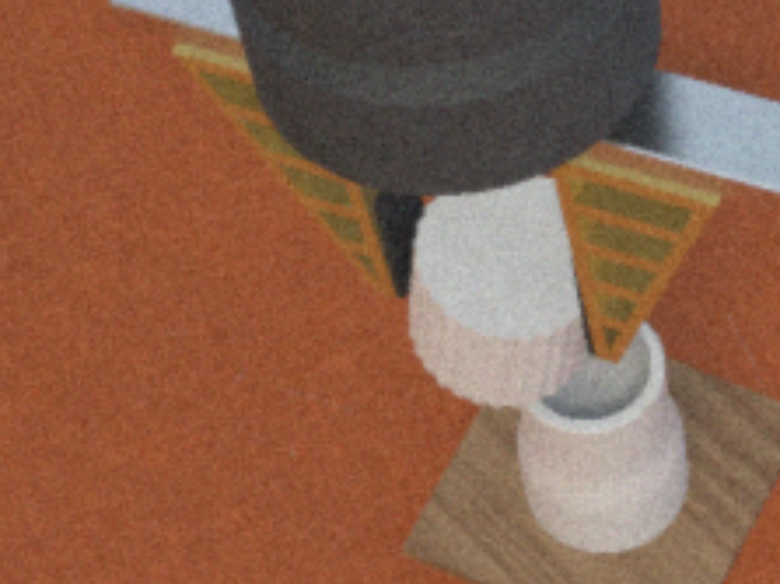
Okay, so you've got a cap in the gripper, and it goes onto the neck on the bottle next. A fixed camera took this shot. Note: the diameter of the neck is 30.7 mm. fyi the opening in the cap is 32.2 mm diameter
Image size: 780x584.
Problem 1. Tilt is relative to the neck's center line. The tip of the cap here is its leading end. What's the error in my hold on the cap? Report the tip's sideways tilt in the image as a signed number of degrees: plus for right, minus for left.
-9°

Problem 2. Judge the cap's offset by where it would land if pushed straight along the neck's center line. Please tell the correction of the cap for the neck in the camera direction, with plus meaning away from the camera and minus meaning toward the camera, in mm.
-9.2 mm

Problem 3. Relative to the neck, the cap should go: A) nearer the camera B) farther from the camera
A

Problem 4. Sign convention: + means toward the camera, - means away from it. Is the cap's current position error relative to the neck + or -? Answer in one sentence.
The error is -.

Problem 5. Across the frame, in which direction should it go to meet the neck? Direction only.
right

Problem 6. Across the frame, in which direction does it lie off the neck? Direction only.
left

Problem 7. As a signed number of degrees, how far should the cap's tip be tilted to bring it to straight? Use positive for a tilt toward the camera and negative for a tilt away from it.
+7°
